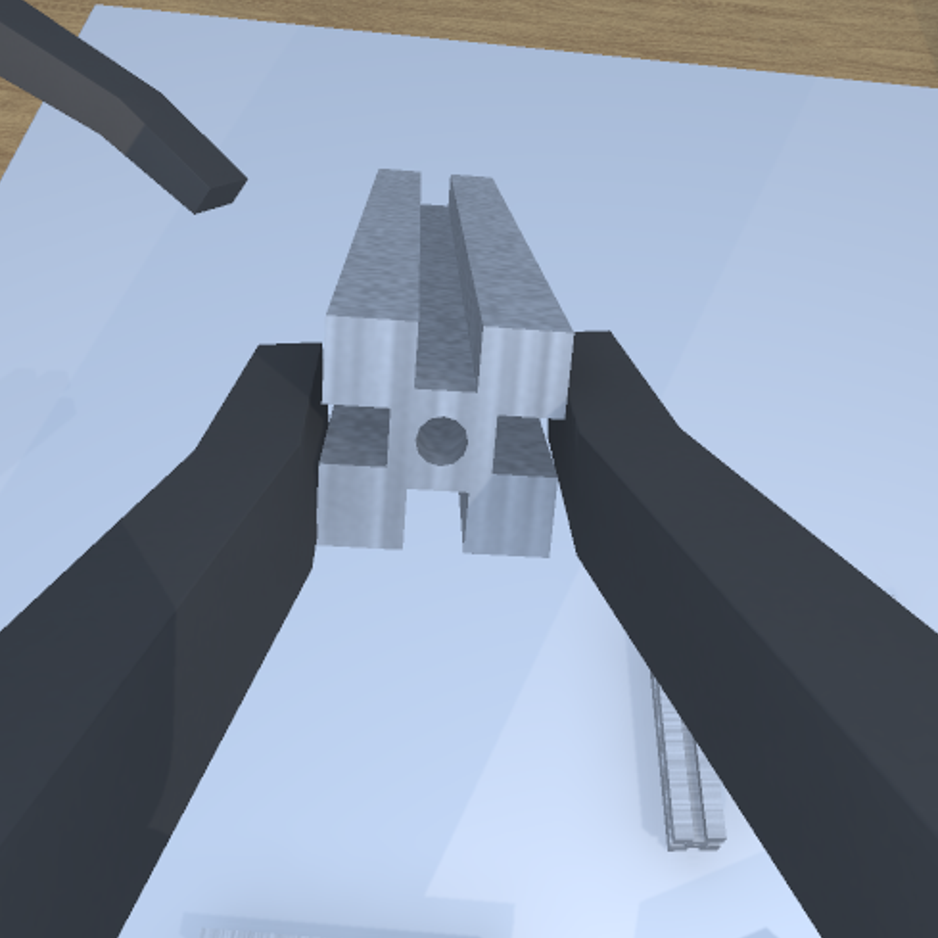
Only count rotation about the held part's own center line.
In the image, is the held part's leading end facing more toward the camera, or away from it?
away
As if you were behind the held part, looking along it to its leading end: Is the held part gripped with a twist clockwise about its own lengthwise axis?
yes
